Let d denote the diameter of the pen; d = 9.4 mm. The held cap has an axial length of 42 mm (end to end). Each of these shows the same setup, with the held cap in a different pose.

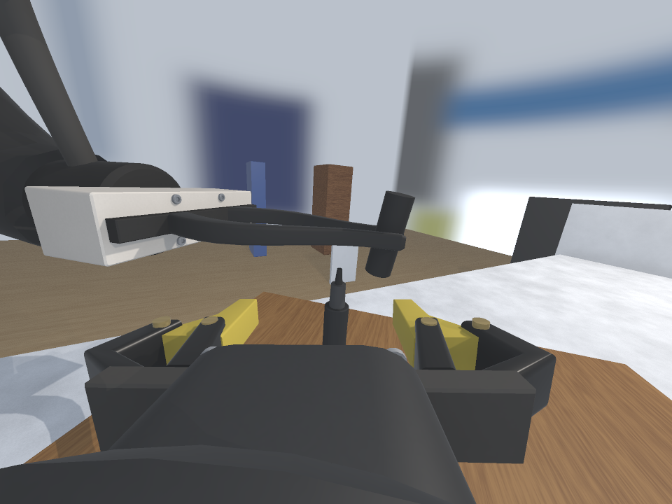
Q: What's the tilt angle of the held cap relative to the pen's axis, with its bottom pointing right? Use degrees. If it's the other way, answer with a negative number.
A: -8.0
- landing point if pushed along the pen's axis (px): (377, 273)
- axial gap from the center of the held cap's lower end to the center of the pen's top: 1 mm

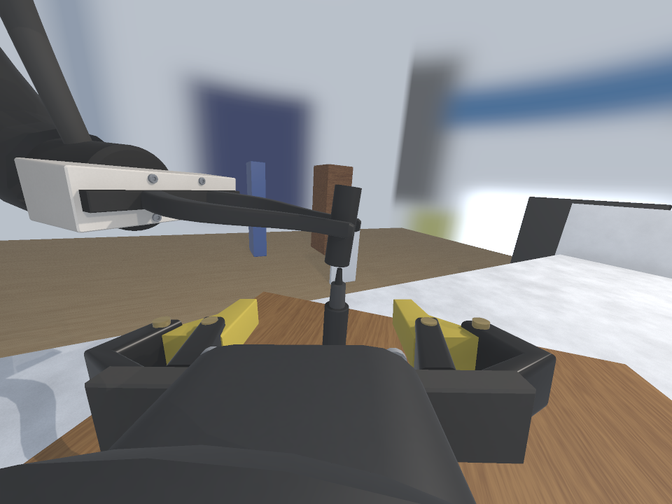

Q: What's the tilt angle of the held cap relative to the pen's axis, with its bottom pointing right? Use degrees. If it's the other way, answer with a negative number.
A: -4.4
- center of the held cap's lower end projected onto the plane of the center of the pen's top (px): (336, 268)
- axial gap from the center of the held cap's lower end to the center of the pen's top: 3 mm

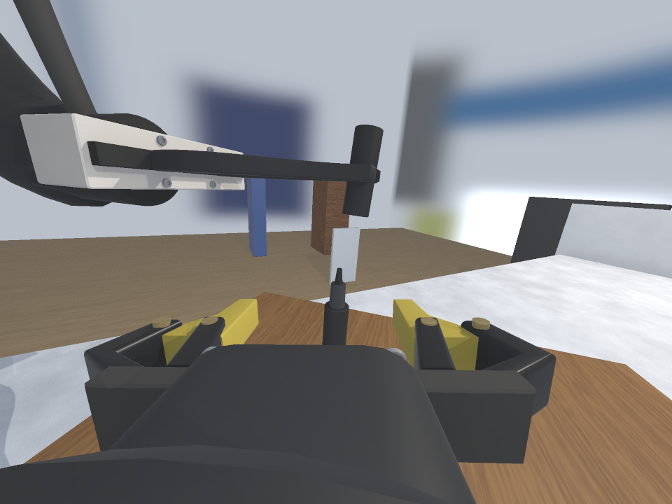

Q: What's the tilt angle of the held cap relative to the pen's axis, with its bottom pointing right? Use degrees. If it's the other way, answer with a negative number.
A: -4.4
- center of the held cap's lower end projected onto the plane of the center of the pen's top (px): (350, 269)
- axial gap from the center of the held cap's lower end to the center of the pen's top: 30 mm
